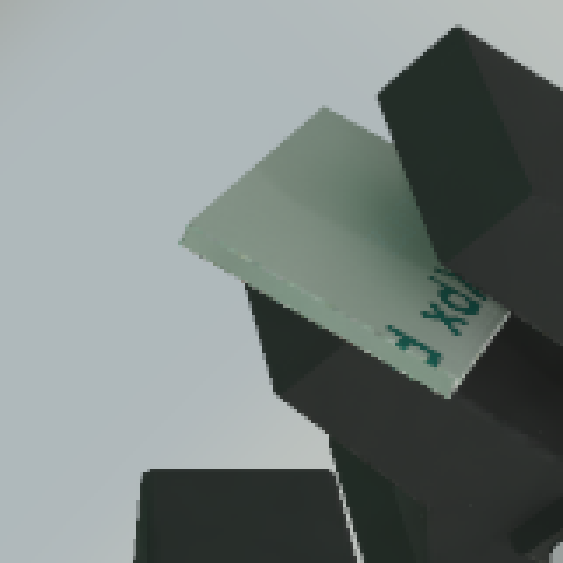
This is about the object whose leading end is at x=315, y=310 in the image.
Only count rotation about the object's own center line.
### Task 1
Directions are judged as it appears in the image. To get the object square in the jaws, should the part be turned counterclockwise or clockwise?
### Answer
Clockwise
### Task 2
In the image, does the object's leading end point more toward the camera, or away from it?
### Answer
Toward
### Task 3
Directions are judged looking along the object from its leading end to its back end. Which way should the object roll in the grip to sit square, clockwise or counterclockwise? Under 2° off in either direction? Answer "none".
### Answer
Clockwise
